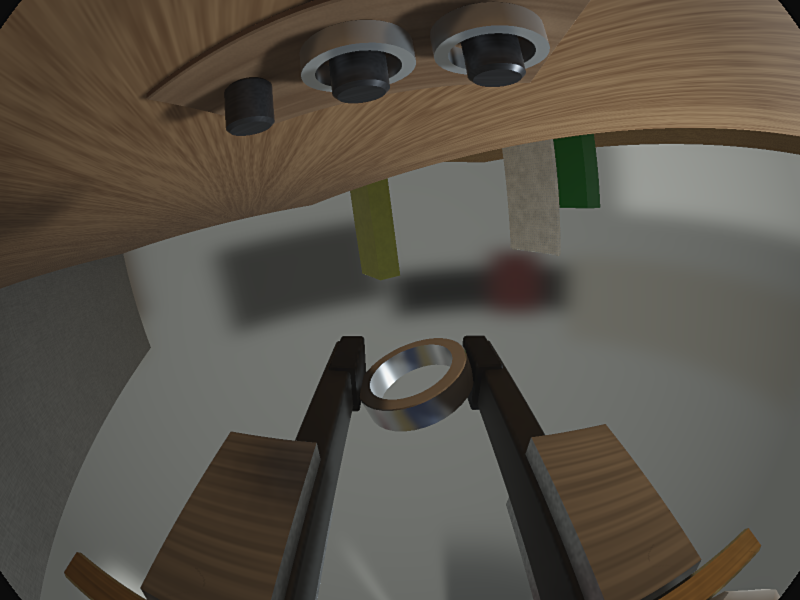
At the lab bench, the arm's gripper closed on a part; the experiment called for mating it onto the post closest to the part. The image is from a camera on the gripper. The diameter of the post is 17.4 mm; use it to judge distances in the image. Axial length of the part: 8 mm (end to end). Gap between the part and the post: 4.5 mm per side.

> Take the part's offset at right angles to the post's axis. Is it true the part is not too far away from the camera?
Yes

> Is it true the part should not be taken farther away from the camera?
No

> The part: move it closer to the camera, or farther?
Farther

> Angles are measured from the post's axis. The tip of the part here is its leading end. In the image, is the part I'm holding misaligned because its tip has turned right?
No

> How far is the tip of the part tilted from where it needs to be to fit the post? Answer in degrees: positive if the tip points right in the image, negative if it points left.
-15°

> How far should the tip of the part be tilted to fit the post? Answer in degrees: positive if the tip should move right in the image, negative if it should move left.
+15°

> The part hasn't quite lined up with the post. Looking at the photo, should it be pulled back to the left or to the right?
It should be pulled back to the left.

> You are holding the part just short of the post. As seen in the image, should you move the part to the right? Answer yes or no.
No

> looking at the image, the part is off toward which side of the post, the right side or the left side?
the right side
